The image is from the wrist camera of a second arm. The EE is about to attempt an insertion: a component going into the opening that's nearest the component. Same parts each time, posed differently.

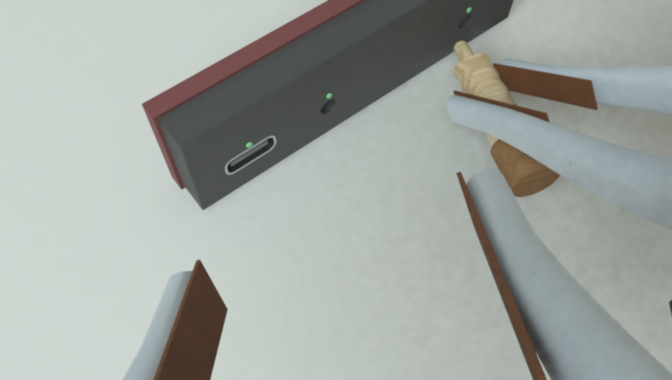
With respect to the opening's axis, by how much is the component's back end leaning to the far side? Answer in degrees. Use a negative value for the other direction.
-14.5
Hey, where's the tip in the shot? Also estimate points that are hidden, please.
(459, 45)

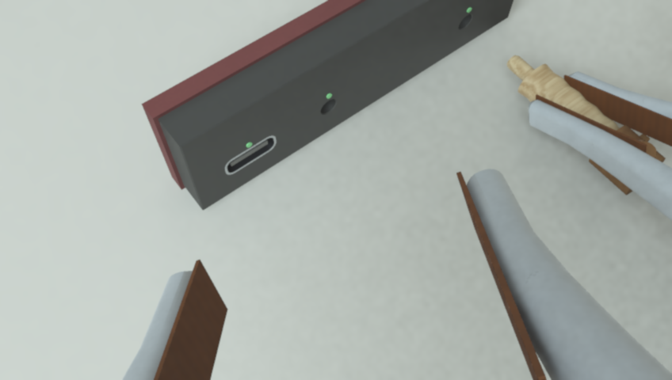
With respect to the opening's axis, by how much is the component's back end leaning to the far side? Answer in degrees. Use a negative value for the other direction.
0.0
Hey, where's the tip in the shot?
(511, 60)

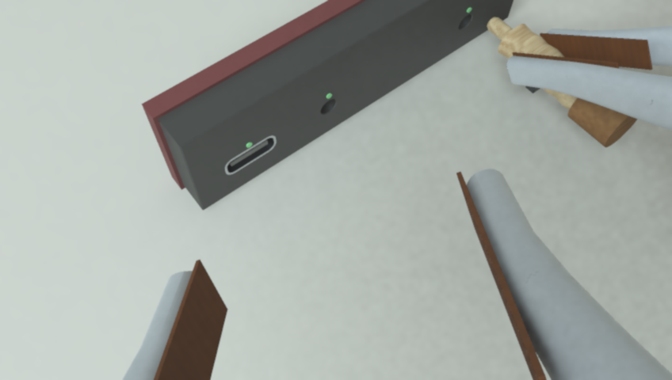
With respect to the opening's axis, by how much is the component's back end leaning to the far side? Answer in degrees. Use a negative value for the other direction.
-2.0
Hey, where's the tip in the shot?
(491, 22)

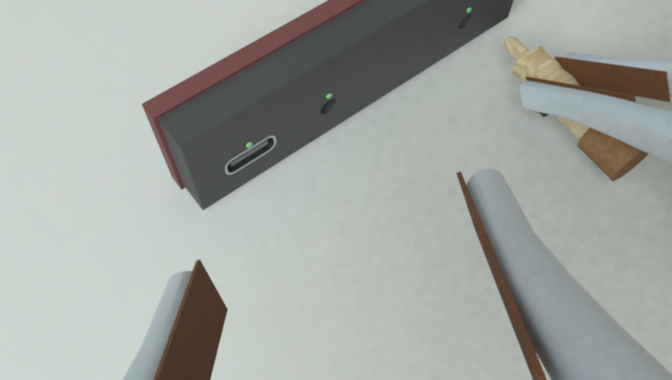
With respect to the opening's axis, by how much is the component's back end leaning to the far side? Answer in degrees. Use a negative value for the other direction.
-2.3
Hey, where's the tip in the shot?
(507, 41)

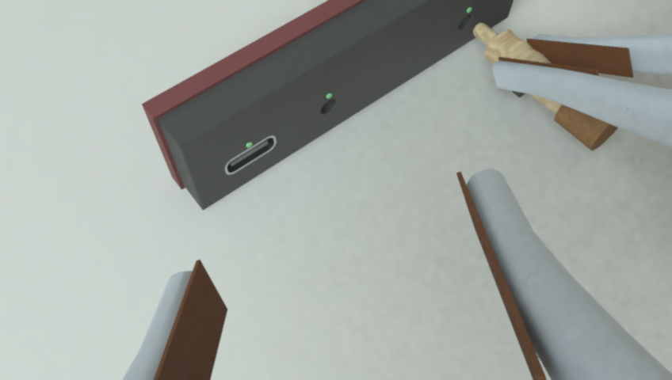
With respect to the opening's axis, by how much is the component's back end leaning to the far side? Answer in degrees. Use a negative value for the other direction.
-0.5
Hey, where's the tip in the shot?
(477, 28)

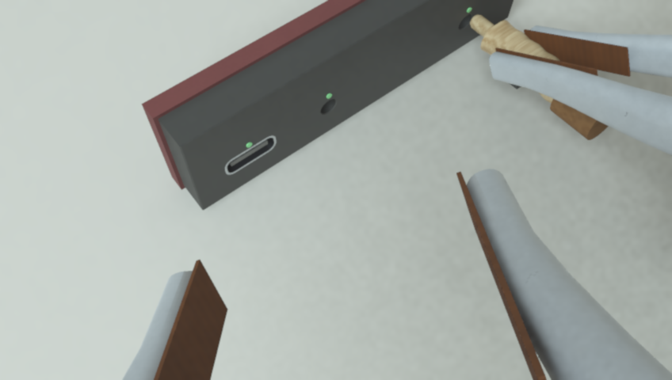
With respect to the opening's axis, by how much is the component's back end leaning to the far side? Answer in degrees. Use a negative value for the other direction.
-3.6
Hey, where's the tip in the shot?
(474, 20)

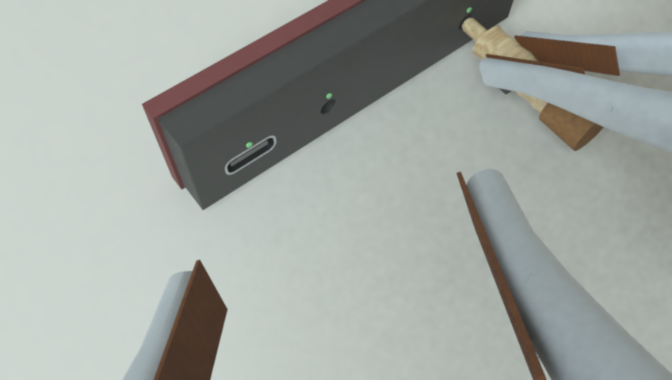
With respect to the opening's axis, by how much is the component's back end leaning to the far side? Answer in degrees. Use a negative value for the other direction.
0.0
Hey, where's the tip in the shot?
(466, 23)

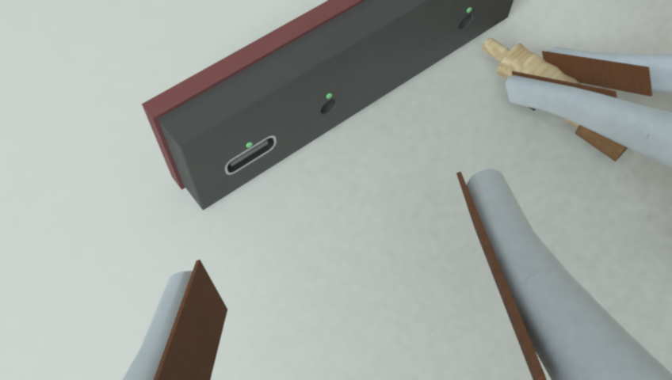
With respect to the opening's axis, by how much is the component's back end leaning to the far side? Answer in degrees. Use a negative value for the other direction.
5.0
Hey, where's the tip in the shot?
(485, 43)
